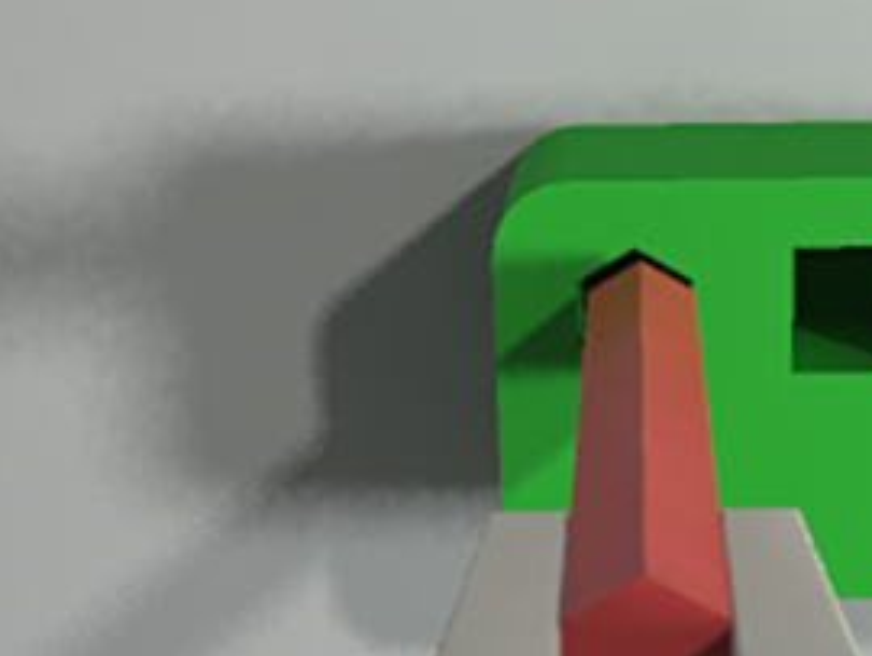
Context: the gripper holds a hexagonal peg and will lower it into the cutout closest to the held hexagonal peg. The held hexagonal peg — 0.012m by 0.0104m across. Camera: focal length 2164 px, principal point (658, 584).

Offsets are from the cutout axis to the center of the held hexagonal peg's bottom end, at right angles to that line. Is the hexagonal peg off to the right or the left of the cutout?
It's off to the right.
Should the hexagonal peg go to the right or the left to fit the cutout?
It should go to the left.
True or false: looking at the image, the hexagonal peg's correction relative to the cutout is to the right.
False
